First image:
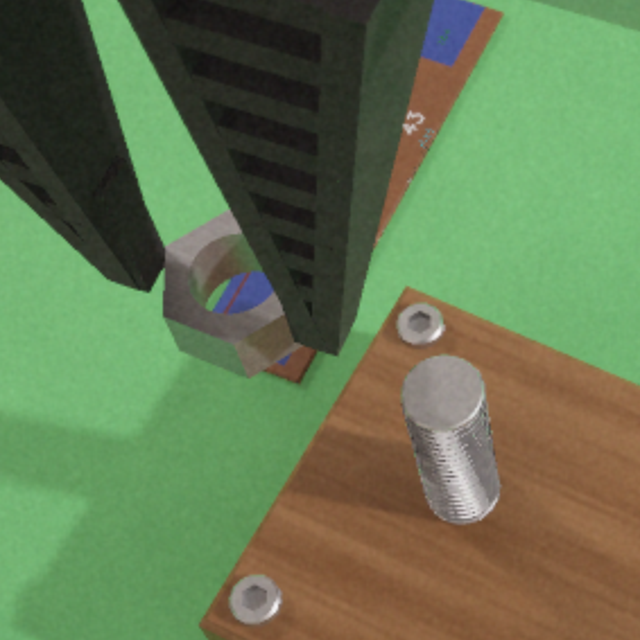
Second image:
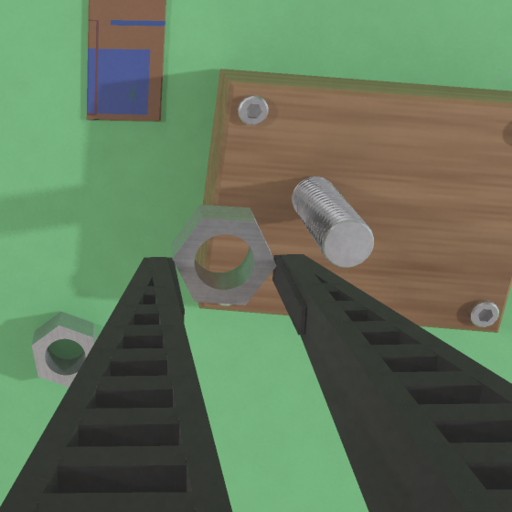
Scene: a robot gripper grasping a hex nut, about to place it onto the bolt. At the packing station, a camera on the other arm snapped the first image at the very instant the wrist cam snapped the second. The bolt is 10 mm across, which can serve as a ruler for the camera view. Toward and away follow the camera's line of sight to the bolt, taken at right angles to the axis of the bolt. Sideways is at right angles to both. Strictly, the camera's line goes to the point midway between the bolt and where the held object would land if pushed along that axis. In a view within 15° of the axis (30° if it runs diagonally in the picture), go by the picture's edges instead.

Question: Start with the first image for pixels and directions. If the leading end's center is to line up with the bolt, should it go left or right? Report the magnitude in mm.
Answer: right, 18.4 mm
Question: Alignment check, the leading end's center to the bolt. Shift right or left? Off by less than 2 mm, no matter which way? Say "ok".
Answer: right
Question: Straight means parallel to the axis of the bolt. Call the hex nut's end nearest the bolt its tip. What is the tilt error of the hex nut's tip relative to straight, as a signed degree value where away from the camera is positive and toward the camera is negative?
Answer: -2°
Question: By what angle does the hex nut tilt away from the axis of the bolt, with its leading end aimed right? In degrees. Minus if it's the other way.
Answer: 1
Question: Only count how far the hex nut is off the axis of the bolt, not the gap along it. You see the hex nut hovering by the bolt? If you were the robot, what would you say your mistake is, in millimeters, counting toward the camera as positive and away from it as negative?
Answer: -16.3 mm
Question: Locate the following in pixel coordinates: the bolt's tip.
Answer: (442, 391)
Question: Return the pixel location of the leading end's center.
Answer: (249, 310)
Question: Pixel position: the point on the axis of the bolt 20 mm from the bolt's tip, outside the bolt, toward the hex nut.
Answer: (425, 310)
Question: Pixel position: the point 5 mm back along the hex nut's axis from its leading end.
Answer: (241, 288)
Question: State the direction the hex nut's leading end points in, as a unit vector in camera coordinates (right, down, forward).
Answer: [0.04, 0.55, 0.84]
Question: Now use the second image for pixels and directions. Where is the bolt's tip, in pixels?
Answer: (348, 244)
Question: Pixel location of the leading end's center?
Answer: (220, 246)
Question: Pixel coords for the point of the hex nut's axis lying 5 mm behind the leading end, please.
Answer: (222, 255)
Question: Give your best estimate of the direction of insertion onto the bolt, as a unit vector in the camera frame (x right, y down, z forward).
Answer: [0.05, -0.35, 0.94]
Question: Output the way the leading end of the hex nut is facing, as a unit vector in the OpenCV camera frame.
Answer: [0.08, -0.33, 0.94]
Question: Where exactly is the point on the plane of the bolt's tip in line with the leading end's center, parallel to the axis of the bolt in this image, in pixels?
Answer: (218, 241)
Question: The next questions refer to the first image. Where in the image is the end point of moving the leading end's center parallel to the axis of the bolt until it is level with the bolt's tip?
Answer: (254, 320)
